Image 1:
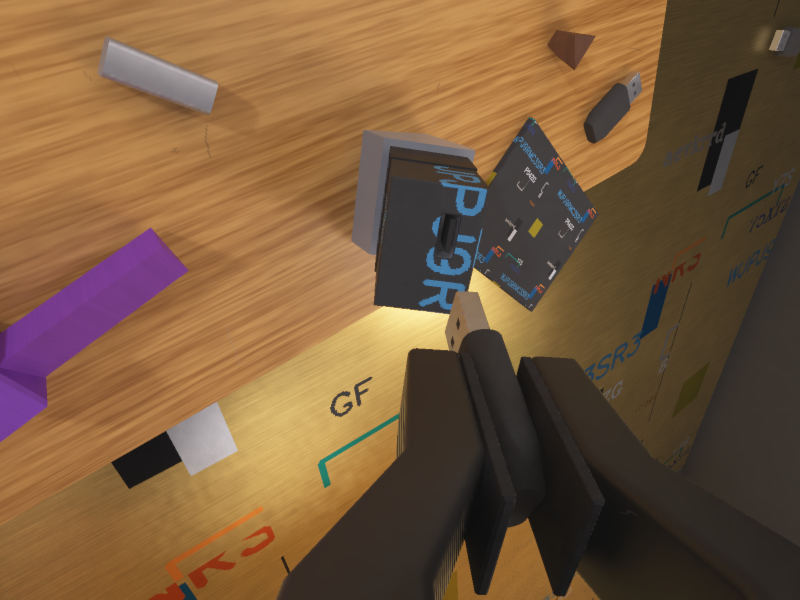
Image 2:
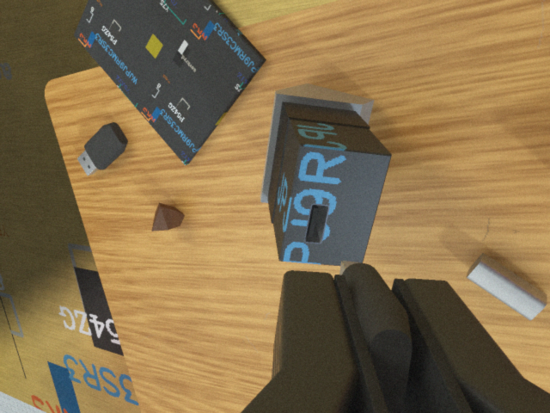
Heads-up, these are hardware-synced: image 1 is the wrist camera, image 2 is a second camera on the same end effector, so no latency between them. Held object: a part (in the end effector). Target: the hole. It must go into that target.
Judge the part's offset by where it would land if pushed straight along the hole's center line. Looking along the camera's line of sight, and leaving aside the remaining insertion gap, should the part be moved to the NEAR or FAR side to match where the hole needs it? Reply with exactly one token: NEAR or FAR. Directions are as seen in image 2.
FAR
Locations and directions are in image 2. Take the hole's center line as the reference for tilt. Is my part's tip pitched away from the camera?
Yes.
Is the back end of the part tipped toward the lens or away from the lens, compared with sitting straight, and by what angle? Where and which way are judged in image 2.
Toward the lens, 19°
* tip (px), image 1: x=460, y=312
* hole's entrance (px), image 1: x=447, y=236
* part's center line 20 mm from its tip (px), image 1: x=484, y=395
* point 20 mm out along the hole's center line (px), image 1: x=456, y=265
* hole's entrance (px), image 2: x=316, y=224
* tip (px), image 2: x=348, y=287
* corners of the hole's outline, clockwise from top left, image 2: x=312, y=204, x=328, y=206, x=320, y=242, x=304, y=241
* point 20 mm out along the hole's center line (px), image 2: x=329, y=261
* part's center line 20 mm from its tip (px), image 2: x=363, y=322
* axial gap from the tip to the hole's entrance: 36.1 mm
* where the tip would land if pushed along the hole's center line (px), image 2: x=320, y=213
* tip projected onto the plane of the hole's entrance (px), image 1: x=442, y=249
